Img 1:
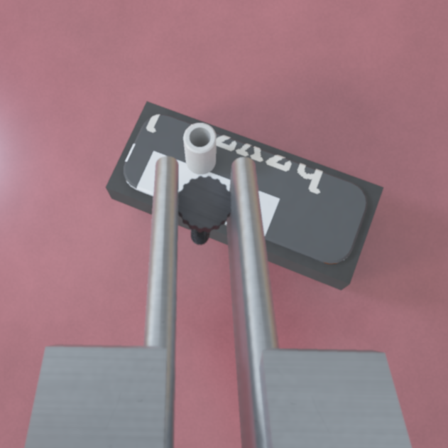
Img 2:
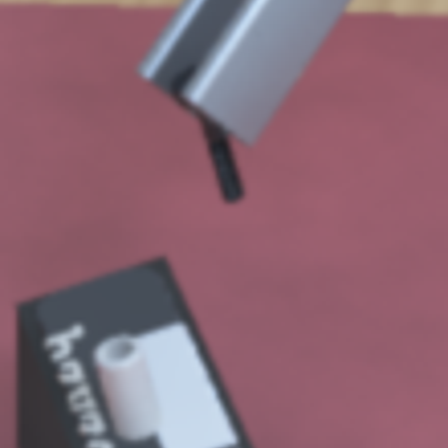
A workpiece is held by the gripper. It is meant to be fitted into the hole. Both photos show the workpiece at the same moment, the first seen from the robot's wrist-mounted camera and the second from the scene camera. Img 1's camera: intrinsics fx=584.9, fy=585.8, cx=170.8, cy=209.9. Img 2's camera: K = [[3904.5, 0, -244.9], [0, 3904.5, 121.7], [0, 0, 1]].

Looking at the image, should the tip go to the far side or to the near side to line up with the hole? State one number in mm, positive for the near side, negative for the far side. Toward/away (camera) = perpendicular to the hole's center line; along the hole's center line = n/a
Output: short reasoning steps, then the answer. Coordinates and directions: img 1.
Img 1: tip at (199, 236), hole at (199, 137)
Img 2: tip at (234, 197), hole at (118, 350)
Let g be the gap along the axis, d the offset away from img 1's camera, and s the offset to the right in img 1
s ≈ -1.2 mm
In img 1 it looks -20.6 mm out along the axis: 0.4 g + 0.92 d + 0.01 s = -20.6
In img 2 it looks 19.4 mm out along the axis: 0.81 g - 0.29 d + 0.51 s = 19.4
Solving: g = 14.4 mm, d = -28.7 mm
So: -28.7
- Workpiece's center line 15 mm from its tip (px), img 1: (202, 216)
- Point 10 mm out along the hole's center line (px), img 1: (199, 119)
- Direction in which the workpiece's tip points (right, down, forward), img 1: [0.01, 0.29, 0.96]
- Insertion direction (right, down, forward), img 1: [0.06, 0.29, 0.96]
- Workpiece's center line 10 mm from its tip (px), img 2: (219, 147)
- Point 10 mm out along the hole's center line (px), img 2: (104, 303)
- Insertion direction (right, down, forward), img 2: [0.27, 0.81, 0.52]
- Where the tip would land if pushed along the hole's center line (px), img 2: (252, 265)
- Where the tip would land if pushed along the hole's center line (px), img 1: (200, 251)
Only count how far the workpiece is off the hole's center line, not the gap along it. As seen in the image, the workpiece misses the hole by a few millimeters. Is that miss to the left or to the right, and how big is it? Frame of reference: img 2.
To the right, 25.4 mm
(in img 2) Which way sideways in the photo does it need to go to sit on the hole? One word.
left
